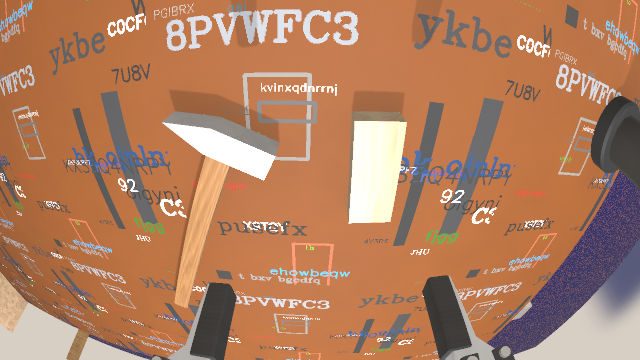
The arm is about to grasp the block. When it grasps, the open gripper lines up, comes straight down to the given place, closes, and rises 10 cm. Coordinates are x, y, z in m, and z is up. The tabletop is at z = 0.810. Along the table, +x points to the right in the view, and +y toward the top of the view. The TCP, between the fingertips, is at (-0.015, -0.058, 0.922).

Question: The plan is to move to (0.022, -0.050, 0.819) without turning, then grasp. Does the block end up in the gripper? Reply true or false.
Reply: true
